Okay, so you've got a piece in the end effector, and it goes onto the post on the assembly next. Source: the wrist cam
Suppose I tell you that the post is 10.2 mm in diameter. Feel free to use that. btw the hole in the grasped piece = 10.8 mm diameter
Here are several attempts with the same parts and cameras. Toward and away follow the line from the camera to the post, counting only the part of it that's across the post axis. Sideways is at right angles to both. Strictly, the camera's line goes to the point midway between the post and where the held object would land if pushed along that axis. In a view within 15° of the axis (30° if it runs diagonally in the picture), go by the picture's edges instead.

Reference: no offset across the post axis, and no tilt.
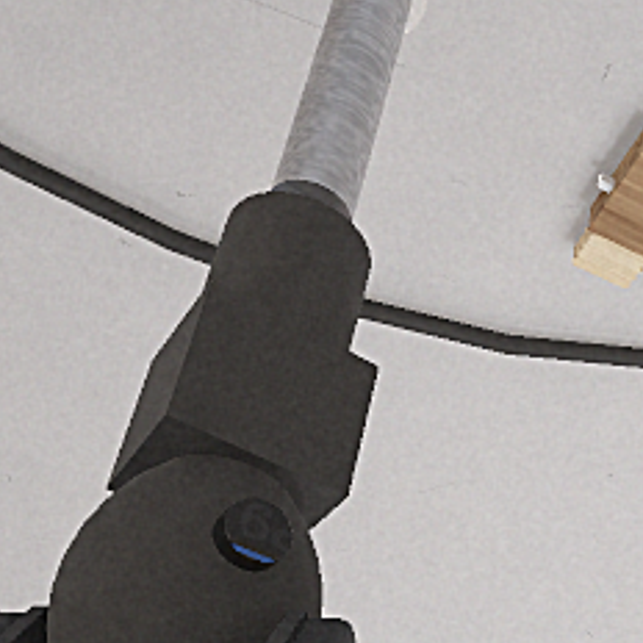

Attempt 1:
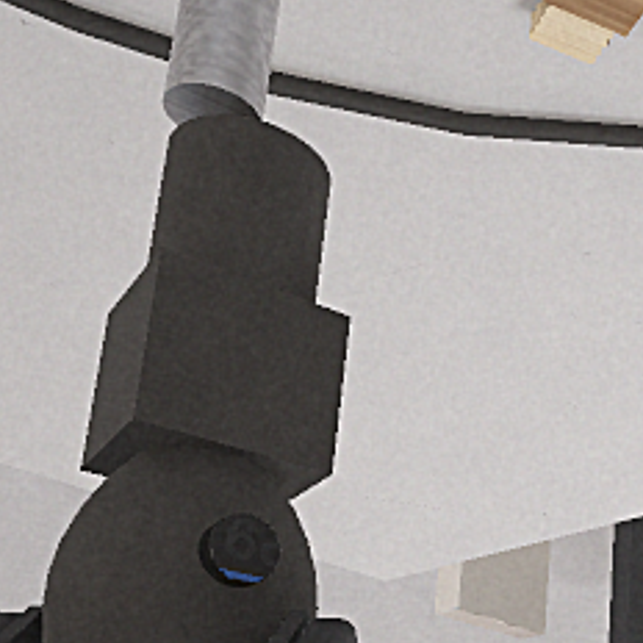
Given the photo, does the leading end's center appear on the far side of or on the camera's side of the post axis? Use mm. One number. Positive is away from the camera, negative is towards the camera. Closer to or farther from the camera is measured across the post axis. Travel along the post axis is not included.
+2
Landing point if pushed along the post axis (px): (254, 138)
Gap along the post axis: 3 mm

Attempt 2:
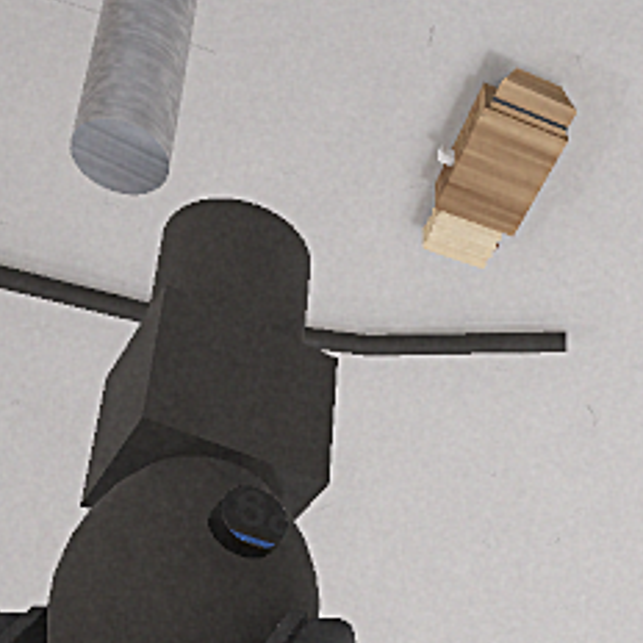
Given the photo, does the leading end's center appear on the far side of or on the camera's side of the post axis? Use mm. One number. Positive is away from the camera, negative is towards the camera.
+9
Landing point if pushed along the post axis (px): (238, 251)
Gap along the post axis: 0 mm

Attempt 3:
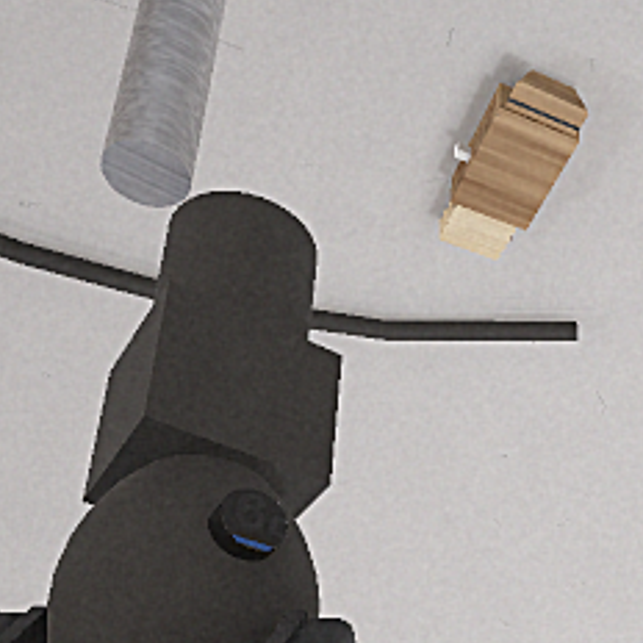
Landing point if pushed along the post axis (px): (250, 200)
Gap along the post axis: 8 mm

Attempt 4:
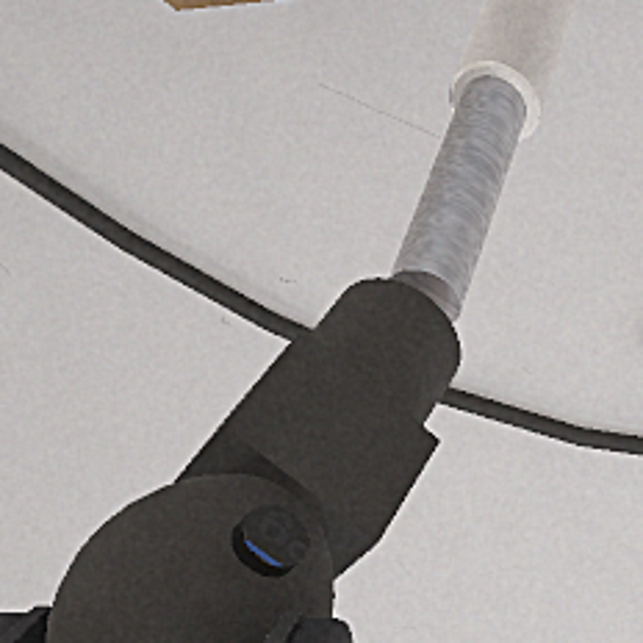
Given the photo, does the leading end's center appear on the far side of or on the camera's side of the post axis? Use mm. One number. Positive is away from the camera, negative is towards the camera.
+1
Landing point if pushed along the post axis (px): (412, 301)
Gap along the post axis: 7 mm

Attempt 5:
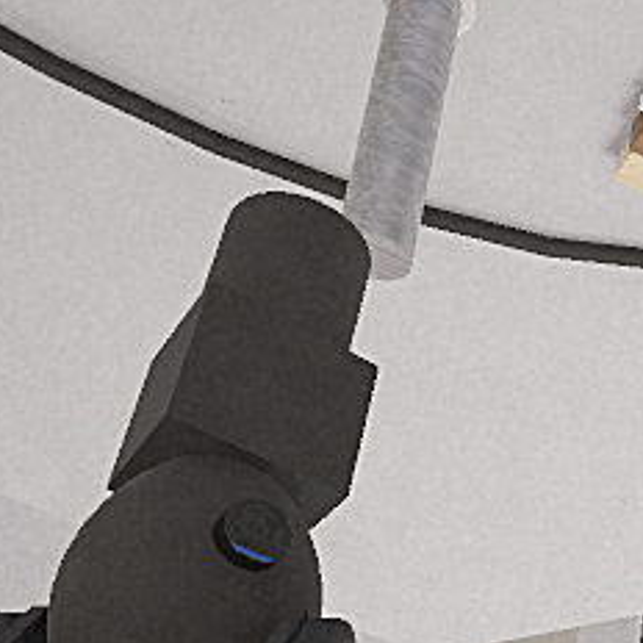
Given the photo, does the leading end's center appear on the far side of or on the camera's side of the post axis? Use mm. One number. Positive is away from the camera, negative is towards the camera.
-9
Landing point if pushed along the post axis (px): (311, 196)
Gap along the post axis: 7 mm

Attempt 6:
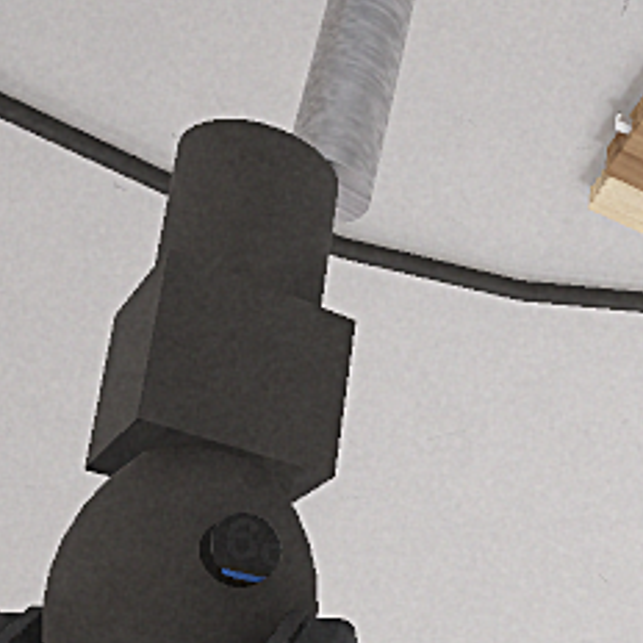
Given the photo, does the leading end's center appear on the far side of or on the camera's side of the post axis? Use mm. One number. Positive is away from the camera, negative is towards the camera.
-2
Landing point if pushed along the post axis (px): (262, 158)
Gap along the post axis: 2 mm

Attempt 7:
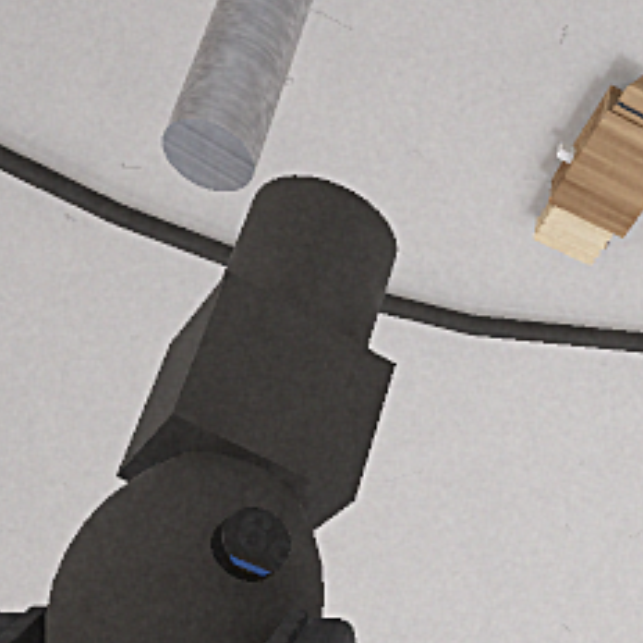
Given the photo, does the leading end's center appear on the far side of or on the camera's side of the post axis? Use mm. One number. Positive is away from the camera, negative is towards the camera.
+1
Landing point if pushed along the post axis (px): (329, 216)
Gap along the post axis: 2 mm
